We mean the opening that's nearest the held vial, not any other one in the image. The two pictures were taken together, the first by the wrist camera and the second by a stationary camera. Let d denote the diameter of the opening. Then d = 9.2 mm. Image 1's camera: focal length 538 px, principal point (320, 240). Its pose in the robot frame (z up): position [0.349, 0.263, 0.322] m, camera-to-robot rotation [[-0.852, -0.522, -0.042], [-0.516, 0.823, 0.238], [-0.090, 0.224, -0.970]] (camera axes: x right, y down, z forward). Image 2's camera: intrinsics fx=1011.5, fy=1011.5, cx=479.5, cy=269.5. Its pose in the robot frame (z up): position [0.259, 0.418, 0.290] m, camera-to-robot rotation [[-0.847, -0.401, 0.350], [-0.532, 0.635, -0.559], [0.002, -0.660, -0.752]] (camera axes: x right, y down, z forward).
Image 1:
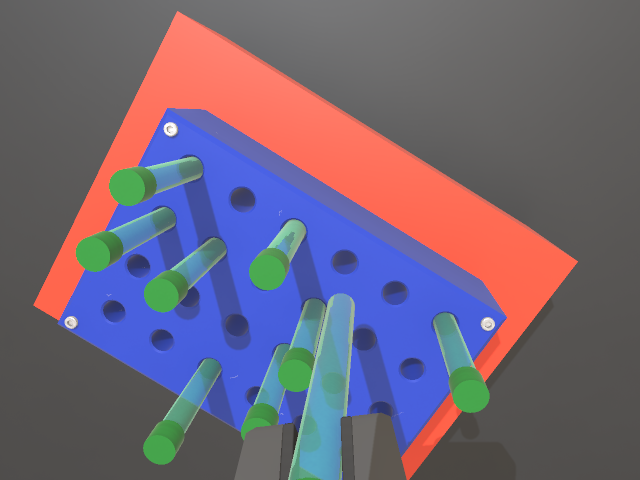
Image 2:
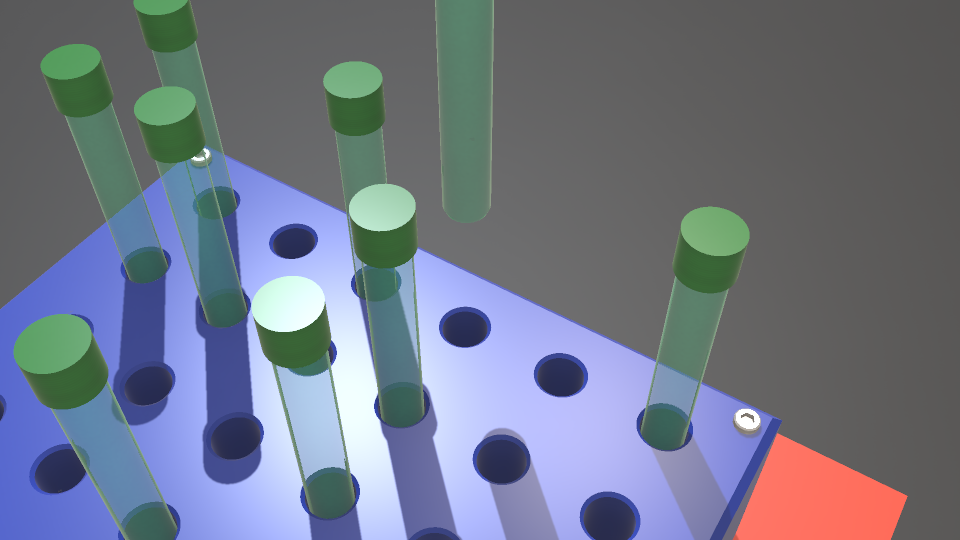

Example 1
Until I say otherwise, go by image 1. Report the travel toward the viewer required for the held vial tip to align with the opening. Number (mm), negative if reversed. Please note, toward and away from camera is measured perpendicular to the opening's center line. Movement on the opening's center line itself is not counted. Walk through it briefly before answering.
Image 1: leading end at (341, 305), opening at (344, 263)
Image 2: leading end at (466, 207), opening at (465, 326)
Let g be the gap along the axis, d the offset away from image 1's camera, and s the offset to the right in image 1
s ≈ 1.1 mm
In image 1 it looks 12.9 mm out along the axis: 0.27 g + 0.96 d - 0.01 s = 12.9
In image 2 it looks 20.6 mm out along the axis: 0.62 g - 0.77 d - 0.14 s = 20.6
Solving: g = 37.2 mm, d = 3.0 mm
Answer: +3.0
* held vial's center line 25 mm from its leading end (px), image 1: (336, 338)
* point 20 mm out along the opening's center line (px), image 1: (342, 279)
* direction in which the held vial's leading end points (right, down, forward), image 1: [0.09, -0.22, 0.97]
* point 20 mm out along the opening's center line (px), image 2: (464, 261)
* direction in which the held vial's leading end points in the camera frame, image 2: [0.00, 0.66, 0.75]
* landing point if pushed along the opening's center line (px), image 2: (468, 338)
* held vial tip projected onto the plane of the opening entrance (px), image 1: (346, 271)
